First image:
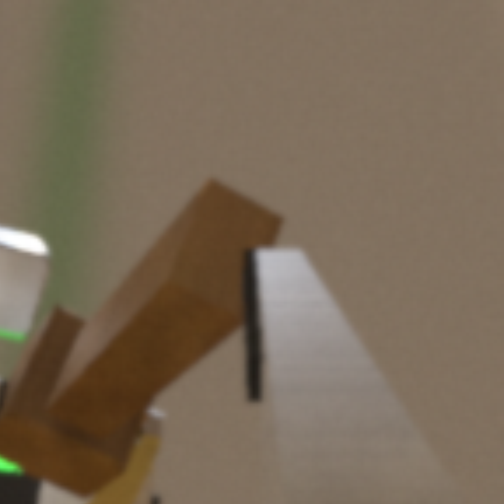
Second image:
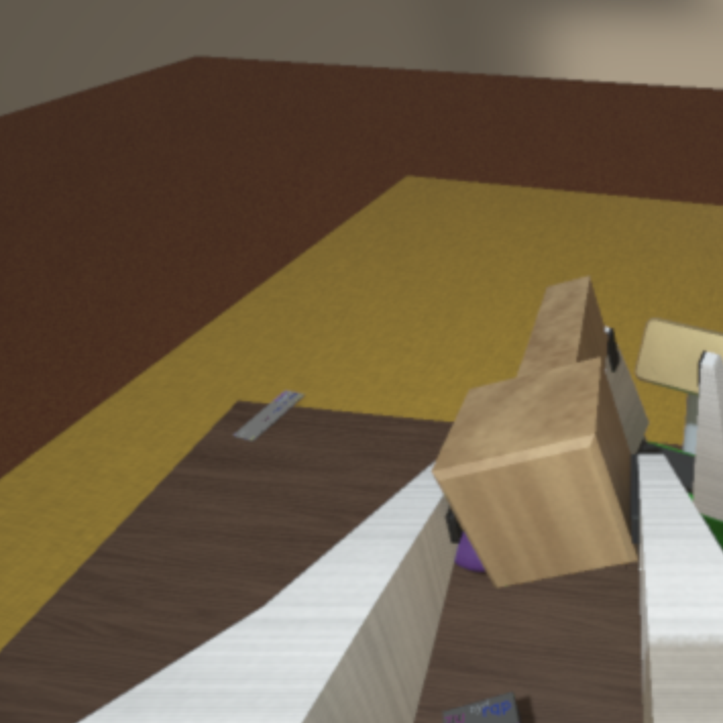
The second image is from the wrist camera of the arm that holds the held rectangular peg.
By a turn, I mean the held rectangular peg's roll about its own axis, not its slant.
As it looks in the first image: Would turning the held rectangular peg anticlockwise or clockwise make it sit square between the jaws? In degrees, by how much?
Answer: anticlockwise, 15 degrees

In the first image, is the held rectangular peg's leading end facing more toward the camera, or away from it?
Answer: toward

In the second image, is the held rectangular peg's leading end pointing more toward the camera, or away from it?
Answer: away
